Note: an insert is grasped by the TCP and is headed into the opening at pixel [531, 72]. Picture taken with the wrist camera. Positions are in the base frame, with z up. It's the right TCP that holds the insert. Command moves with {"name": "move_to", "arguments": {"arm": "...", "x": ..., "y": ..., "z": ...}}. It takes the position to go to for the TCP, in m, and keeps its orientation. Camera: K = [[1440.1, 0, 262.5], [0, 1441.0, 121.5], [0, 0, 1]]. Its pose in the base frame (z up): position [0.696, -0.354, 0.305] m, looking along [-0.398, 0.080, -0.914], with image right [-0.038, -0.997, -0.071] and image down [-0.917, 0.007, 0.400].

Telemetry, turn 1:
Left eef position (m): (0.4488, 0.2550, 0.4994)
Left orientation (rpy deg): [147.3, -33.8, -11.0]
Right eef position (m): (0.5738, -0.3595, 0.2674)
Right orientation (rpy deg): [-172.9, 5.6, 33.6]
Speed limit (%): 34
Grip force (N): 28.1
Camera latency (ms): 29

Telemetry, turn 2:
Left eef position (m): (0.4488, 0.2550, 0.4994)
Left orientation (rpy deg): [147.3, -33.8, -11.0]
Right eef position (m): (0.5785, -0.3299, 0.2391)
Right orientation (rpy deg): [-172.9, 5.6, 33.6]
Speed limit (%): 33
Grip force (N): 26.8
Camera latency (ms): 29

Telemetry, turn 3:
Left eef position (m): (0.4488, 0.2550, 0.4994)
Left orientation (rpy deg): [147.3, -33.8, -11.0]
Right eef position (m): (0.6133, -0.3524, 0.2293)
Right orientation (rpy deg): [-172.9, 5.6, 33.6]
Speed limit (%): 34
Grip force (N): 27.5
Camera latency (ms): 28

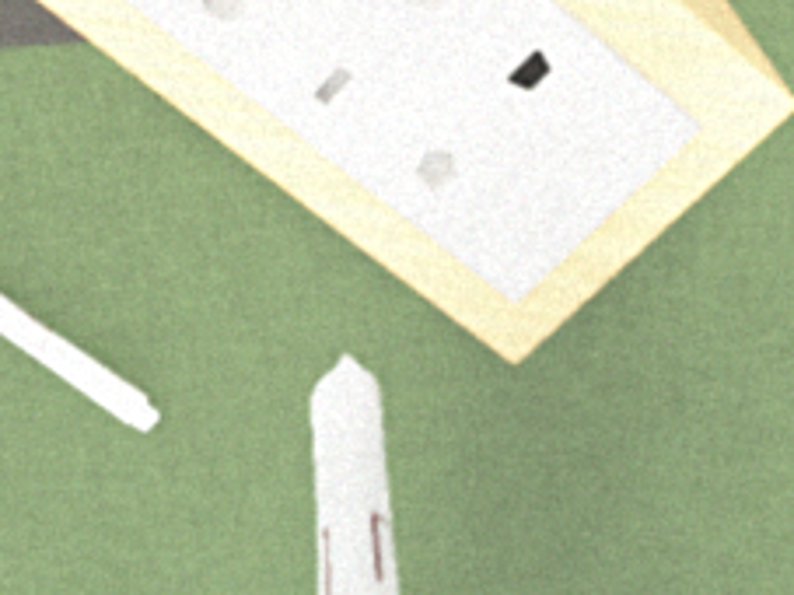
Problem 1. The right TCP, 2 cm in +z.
{"name": "move_to", "arguments": {"arm": "right", "x": 0.6133, "y": -0.3524, "z": 0.2493}}

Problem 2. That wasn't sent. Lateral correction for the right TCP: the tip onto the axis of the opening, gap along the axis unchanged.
{"name": "move_to", "arguments": {"arm": "right", "x": 0.6307, "y": -0.3775, "z": 0.2293}}
